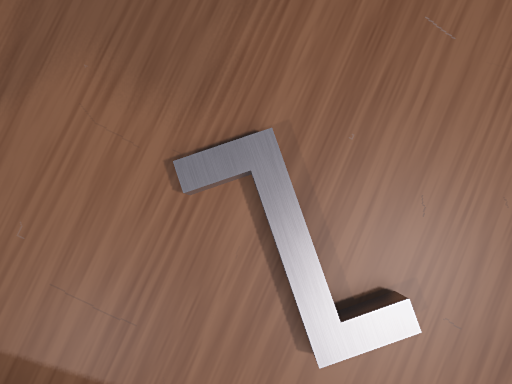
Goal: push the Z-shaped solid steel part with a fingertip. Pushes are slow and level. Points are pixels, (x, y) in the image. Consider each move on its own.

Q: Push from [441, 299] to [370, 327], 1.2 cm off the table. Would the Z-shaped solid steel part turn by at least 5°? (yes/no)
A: yes

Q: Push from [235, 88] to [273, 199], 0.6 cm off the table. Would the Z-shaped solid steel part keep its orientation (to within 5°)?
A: Yes.

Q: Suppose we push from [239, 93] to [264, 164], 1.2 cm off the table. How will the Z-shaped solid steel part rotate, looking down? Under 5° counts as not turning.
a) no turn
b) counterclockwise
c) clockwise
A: a
